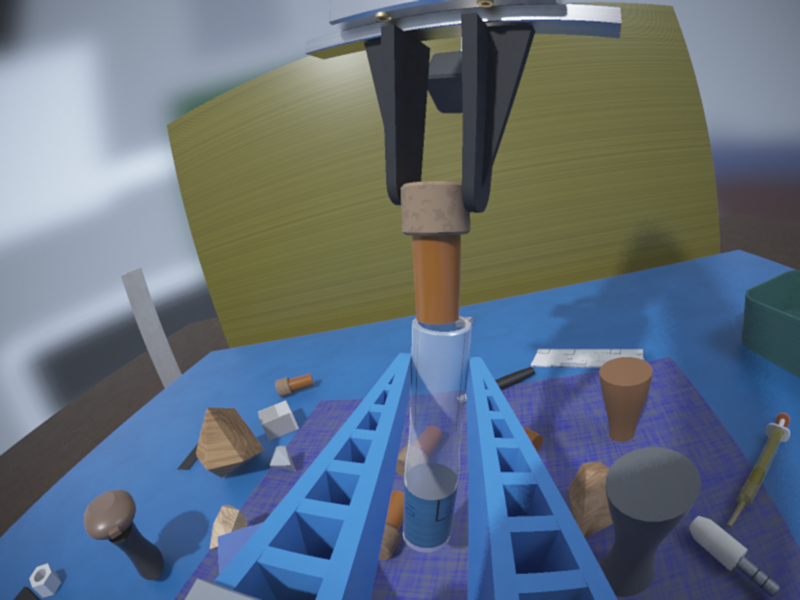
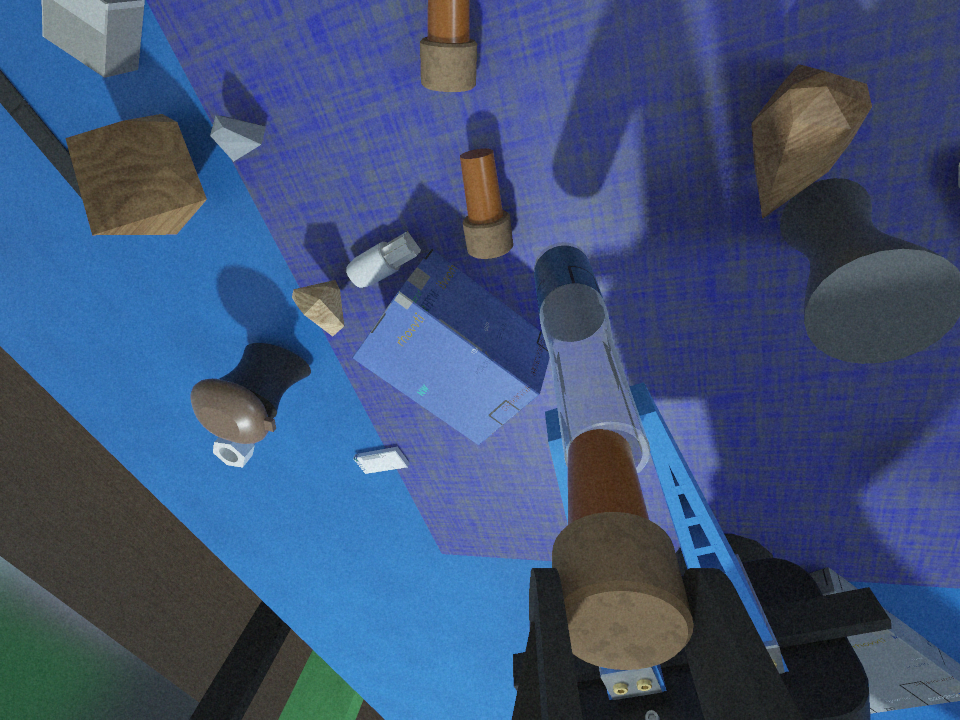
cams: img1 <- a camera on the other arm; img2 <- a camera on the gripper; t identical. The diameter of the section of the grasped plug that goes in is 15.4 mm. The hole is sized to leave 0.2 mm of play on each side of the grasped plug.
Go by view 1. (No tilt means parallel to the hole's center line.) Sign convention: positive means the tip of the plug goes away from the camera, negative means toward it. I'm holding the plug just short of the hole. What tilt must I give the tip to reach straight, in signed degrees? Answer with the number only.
5
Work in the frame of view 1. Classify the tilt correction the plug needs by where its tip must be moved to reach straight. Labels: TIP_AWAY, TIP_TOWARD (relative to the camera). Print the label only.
TIP_AWAY
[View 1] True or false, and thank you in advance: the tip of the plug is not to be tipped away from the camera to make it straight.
False
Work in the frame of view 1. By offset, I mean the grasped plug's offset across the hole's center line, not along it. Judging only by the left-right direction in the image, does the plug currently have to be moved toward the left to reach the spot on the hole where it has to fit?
No
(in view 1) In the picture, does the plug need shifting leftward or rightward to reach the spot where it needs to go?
It needs shifting rightward.
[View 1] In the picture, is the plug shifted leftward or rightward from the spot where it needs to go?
It's shifted leftward.
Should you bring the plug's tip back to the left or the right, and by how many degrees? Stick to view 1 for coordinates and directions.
The left, 3°
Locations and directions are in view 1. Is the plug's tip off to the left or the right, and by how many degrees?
The right, 3°
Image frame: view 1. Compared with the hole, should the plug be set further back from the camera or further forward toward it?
Further forward
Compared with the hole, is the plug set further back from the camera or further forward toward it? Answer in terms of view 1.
Further back
